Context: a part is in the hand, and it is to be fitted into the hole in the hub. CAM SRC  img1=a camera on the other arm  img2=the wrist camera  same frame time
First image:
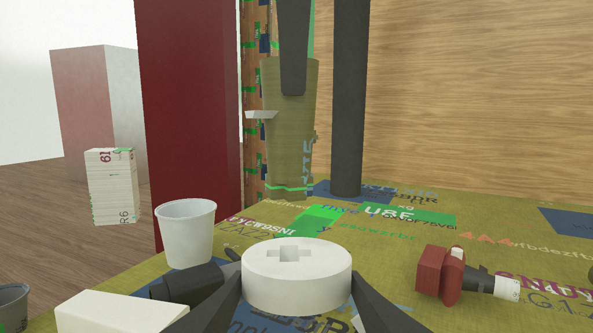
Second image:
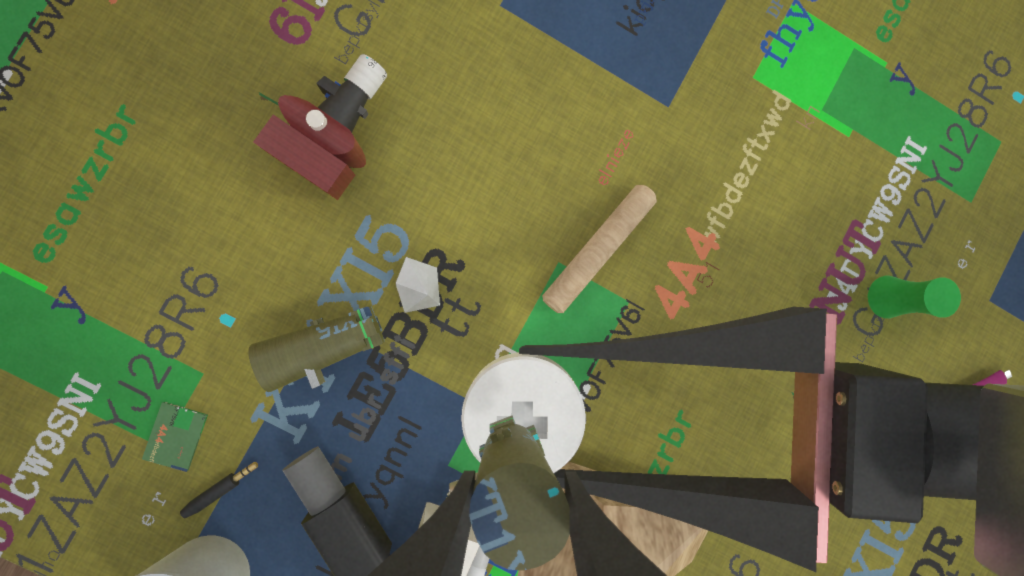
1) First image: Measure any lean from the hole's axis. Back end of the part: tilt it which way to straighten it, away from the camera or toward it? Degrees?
Away from the camera, 3°

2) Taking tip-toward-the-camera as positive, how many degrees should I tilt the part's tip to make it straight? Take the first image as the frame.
3 degrees

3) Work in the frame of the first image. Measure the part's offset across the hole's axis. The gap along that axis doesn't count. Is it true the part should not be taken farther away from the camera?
Yes

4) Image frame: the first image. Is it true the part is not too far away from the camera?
No

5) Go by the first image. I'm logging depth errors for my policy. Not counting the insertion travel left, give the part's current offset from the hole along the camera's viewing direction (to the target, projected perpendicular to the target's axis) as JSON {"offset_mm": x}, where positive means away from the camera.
{"offset_mm": 4}
